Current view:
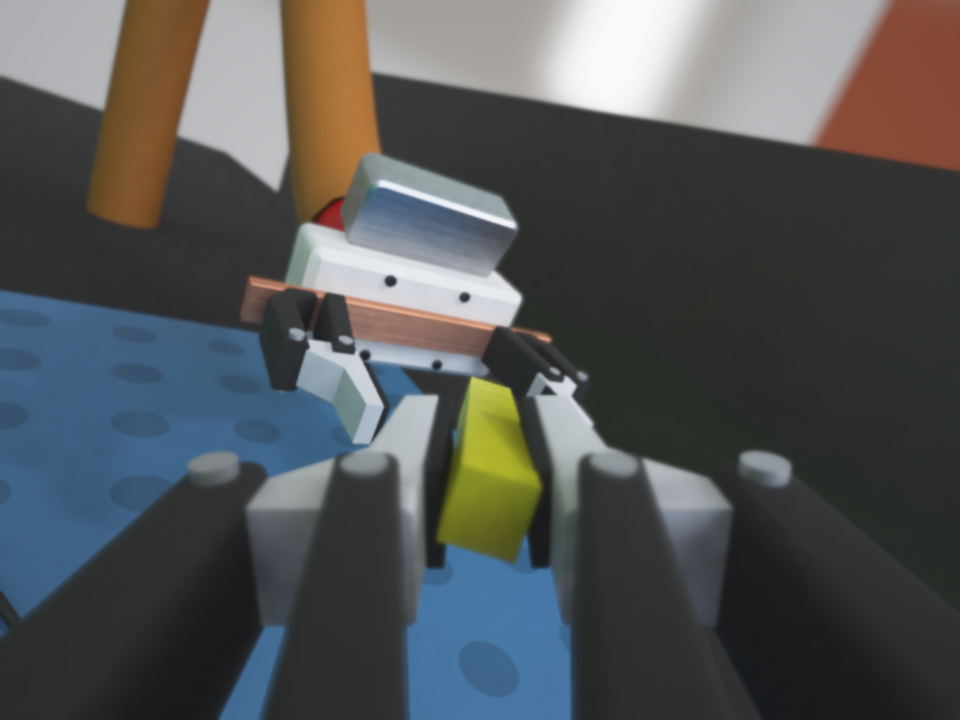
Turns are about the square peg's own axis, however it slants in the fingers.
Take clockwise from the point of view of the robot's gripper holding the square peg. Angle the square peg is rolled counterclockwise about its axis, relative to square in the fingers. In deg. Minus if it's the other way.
-18
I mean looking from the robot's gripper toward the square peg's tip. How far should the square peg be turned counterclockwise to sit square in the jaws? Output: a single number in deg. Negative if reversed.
18
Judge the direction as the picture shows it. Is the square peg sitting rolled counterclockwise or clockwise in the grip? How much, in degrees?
clockwise, 18 degrees
